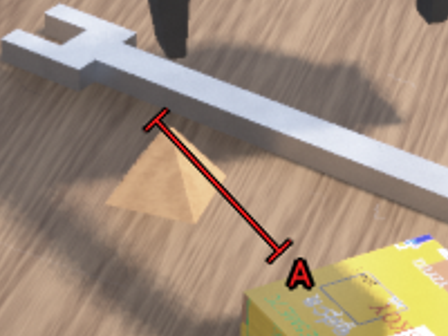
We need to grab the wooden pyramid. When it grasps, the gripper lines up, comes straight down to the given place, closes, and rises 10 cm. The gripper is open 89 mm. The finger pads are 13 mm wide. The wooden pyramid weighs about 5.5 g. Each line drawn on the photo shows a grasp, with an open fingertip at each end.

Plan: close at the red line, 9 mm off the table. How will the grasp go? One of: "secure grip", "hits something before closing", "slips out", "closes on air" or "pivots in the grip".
slips out
